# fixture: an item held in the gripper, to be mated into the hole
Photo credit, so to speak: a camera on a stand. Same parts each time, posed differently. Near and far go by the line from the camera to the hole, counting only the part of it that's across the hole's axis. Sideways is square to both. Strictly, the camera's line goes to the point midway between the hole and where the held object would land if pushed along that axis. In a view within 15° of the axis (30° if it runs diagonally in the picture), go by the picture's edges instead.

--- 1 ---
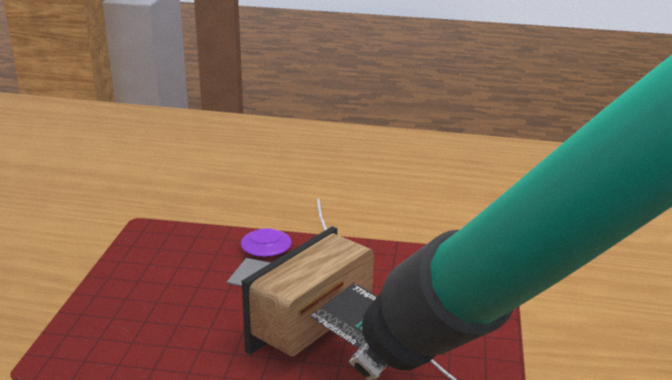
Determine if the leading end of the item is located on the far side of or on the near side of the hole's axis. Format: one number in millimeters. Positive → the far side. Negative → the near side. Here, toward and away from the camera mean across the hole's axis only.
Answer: 5
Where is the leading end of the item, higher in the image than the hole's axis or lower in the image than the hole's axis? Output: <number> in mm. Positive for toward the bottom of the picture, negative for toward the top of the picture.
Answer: -3
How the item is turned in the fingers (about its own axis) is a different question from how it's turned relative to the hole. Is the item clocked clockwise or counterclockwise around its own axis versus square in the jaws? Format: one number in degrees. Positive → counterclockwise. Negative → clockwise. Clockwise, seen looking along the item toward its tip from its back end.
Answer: -9
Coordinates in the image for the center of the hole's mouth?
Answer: (322, 297)
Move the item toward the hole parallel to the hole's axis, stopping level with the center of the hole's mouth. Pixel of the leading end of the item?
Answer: (326, 296)

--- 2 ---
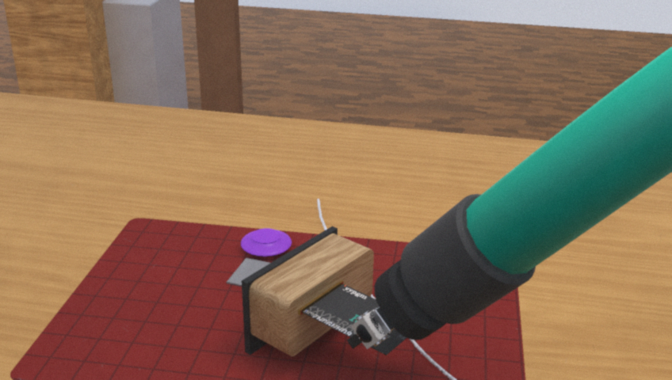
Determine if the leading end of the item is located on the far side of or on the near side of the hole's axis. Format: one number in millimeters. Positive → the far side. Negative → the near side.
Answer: 0
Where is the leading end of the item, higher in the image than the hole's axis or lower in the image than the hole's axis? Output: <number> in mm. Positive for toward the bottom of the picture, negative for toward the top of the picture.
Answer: 0
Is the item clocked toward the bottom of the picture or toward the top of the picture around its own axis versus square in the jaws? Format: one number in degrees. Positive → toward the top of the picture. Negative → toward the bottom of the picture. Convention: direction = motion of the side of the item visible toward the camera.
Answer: -3
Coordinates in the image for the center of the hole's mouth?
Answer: (322, 297)
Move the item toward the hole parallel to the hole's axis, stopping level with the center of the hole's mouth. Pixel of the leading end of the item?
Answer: (322, 297)

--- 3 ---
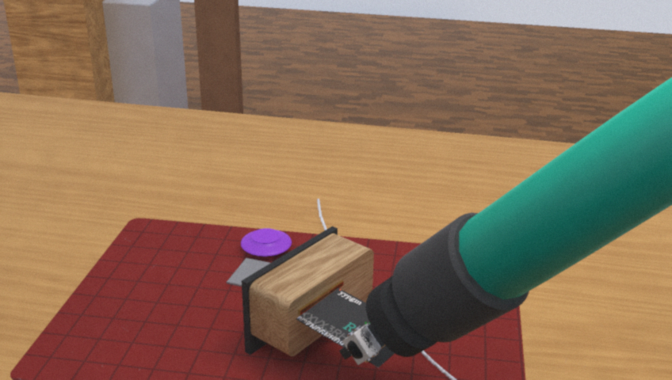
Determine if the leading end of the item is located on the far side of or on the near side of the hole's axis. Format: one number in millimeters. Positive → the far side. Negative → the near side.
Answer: -7
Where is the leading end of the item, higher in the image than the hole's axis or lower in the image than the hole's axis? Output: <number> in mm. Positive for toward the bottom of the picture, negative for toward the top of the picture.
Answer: 6
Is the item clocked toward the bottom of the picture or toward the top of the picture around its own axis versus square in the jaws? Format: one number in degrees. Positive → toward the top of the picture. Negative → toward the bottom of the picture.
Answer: -3
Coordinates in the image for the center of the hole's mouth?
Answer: (322, 297)
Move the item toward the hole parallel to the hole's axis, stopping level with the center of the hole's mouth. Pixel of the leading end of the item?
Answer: (315, 302)

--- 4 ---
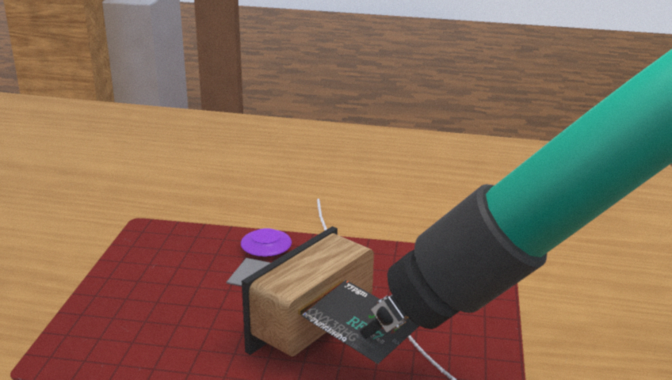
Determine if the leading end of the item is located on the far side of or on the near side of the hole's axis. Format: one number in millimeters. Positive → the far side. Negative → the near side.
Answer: -2
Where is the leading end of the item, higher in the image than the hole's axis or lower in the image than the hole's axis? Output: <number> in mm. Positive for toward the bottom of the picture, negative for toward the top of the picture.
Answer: -1
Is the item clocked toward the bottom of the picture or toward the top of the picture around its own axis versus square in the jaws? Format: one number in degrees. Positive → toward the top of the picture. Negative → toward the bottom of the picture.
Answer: -25
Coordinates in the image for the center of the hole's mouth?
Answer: (322, 297)
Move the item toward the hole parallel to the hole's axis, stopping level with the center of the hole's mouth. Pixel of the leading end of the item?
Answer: (321, 296)

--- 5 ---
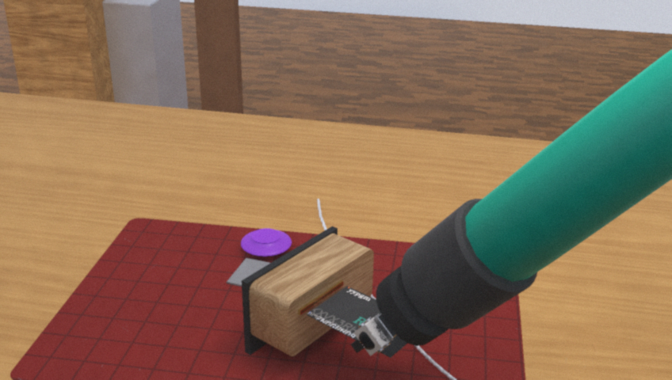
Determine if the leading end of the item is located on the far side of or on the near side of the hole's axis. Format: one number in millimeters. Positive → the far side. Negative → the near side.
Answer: 0
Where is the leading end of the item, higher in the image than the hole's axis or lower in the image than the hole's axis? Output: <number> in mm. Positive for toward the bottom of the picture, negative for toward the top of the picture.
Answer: 0
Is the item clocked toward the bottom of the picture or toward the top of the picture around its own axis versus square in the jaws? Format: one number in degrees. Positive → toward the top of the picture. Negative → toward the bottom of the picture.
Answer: 0
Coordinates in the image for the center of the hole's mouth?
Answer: (322, 297)
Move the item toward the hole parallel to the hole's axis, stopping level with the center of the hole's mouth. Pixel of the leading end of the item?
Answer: (322, 297)

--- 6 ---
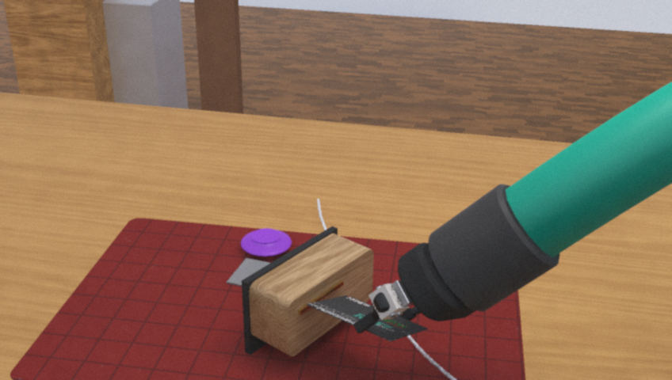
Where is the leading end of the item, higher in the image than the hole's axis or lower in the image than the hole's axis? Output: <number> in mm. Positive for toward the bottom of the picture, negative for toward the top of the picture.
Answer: 0
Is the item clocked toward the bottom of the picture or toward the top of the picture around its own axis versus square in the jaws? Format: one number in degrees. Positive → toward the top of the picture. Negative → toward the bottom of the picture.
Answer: -6
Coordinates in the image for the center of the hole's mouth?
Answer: (322, 297)
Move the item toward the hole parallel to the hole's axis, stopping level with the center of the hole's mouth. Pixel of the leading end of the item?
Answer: (322, 297)

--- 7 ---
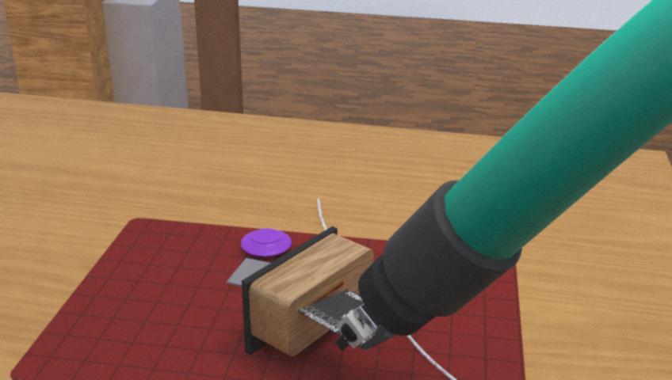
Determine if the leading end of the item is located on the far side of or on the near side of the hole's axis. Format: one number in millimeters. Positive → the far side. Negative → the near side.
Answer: -7
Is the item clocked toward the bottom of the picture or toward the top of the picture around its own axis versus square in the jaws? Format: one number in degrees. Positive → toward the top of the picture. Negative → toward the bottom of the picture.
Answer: 1
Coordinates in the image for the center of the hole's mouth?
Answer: (322, 297)
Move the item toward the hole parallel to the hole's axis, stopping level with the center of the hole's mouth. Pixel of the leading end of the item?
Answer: (318, 297)

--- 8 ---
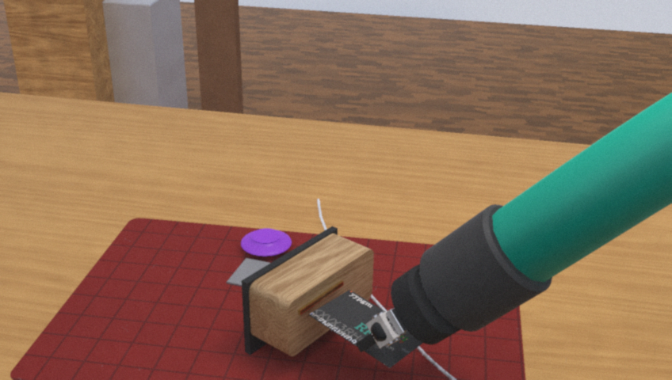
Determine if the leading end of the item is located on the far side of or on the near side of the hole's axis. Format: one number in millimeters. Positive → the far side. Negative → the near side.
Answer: 5
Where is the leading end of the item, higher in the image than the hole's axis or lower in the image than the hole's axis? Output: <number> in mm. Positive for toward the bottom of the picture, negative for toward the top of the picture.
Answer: 1
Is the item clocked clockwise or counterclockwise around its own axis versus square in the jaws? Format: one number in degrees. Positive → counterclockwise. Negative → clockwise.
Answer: 10
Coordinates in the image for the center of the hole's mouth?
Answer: (322, 297)
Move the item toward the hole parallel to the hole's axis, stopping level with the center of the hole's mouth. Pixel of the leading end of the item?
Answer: (324, 299)
